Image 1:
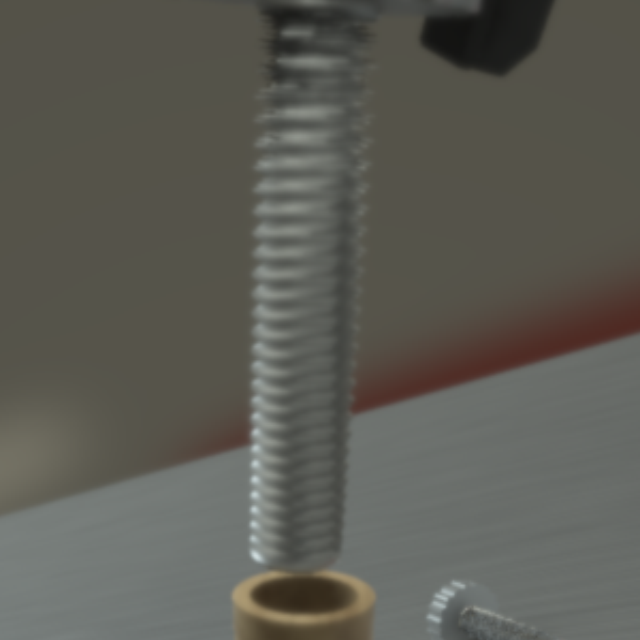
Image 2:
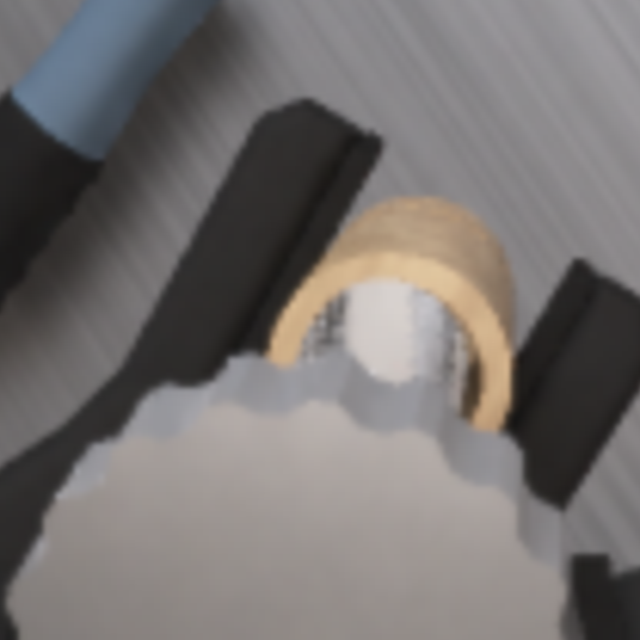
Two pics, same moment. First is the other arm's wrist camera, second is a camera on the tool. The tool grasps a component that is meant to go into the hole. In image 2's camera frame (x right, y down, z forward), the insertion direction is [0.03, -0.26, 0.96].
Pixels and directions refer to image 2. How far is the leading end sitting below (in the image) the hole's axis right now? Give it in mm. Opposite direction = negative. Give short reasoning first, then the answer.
Leading end at (385, 356), hole at (389, 377)
Gap along the axis ≈ 3.1 mm
Pushed straight in, it lands at (388, 348)
Its miss has a component of 28.9 px toward the top of the picture
Scale that way ≈ 20.12 px/mm
Offset = 28.9 / 20.12 = 1.4 mm
Answer: -1.4
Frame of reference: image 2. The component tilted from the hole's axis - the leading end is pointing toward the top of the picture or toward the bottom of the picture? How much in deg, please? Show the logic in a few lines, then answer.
Leading end at (385, 356)
30 mm back along its center line: (327, 557)
If it were straight, that would be at (343, 468)
The difference has a component of 90.1 px toward the bottom of the picture
At about 26.42 px/mm, that's 90.1 / 26.42 = 3.4 mm
Its rear end leans asin(3.4 / 30) = 7° that way, so its leading end points toward the top of the picture
Answer: Up, 7°
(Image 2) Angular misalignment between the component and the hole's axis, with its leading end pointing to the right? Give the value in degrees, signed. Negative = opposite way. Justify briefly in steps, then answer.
Leading end at (385, 356)
30 mm back along its center line: (327, 557)
If it were straight, that would be at (343, 468)
The difference has a component of 17.6 px to the left
At about 26.83 px/mm, that's 17.6 / 26.83 = 0.7 mm
Its rear end leans asin(0.7 / 30) = 1° that way, so its leading end points to the right
Answer: 1
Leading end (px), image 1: (295, 554)
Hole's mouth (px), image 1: (304, 594)
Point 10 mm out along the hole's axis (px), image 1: (304, 477)
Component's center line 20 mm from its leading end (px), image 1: (306, 299)
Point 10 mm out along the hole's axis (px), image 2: (377, 408)
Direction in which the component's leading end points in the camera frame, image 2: [0.05, -0.37, 0.93]
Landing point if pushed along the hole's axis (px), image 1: (295, 588)
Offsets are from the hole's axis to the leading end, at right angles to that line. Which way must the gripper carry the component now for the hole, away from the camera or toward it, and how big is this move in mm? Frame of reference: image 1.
Toward the camera, 1.2 mm.
